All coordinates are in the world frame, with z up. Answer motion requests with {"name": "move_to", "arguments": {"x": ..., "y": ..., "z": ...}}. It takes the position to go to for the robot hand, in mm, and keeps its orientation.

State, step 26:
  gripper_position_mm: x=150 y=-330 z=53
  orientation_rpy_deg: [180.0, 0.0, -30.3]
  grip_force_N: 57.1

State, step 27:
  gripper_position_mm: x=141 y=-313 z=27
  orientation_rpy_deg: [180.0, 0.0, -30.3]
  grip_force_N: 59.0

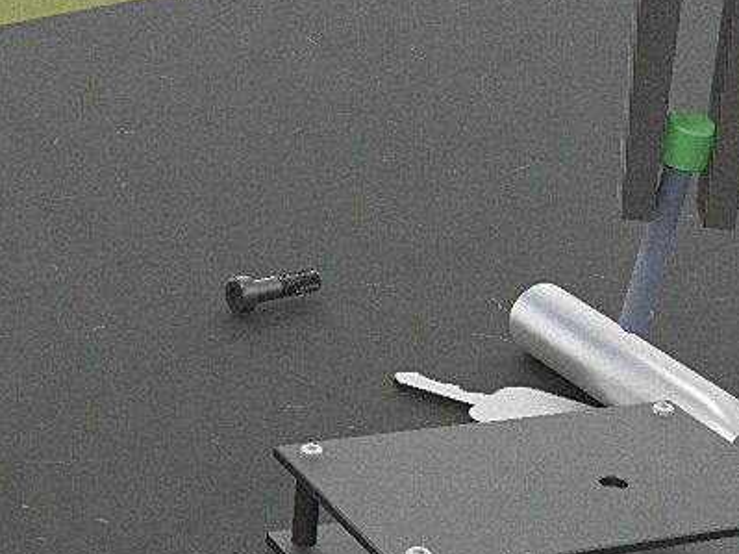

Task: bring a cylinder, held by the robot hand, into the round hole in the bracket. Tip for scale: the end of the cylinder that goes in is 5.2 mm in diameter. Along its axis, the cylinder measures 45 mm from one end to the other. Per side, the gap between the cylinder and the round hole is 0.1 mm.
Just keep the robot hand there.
{"name": "move_to", "arguments": {"x": 141, "y": -313, "z": 27}}

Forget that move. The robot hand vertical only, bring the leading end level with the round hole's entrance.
{"name": "move_to", "arguments": {"x": 141, "y": -313, "z": -3}}

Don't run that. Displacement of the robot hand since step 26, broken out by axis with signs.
x=-9 y=17 z=-26
